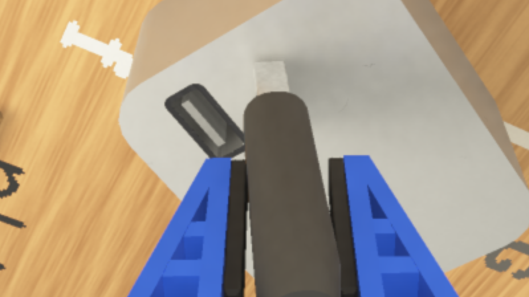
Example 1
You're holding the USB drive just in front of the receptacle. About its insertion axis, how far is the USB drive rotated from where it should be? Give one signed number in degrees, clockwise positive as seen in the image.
+32.1°
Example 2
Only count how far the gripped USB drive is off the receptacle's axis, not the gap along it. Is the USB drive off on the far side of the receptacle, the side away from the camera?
No
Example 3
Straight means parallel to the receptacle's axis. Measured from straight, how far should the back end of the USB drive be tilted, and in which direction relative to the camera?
4.6°, away from the camera
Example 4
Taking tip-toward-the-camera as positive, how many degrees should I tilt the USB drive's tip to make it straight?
4.6 degrees
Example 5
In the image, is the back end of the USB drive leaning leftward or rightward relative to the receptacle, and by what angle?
Rightward, 3.9°
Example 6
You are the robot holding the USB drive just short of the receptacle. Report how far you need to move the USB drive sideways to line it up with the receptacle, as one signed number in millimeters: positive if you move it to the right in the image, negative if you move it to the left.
-9.1 mm
